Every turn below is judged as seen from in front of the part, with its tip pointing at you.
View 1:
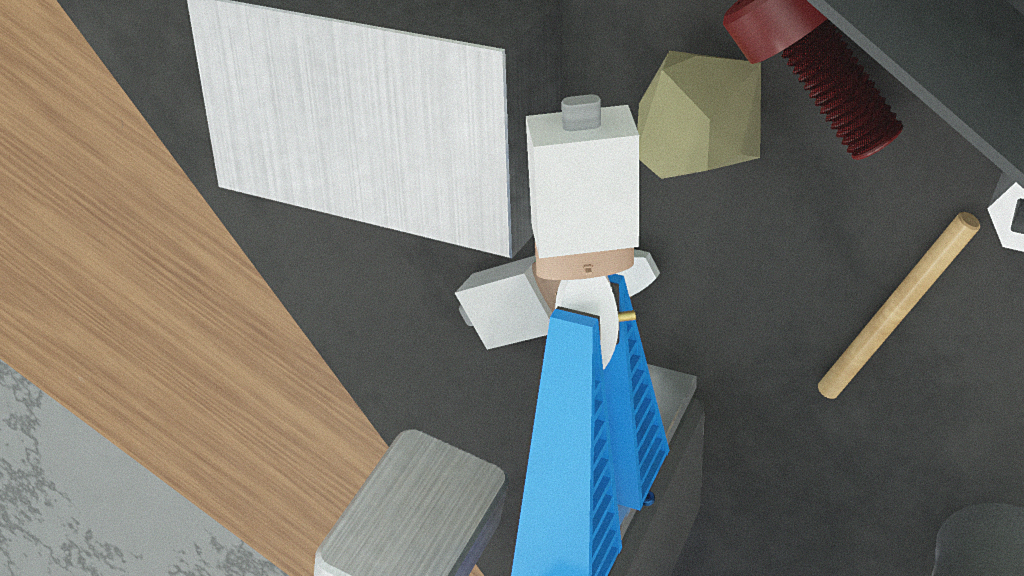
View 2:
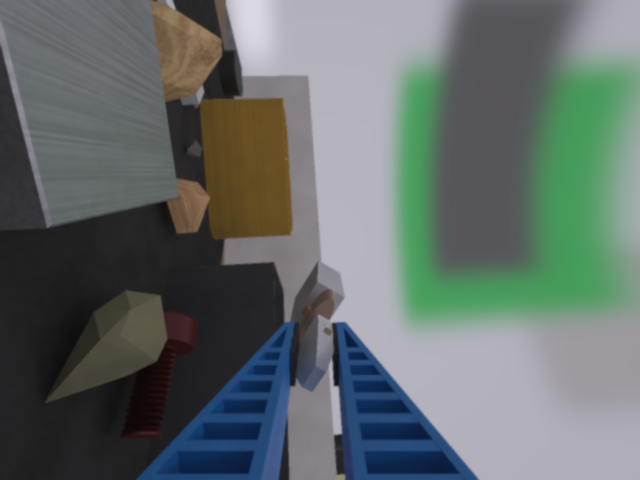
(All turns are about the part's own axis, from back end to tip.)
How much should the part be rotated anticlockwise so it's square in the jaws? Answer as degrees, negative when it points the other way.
-31
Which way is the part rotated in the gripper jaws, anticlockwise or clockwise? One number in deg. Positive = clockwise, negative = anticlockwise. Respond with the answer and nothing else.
-31
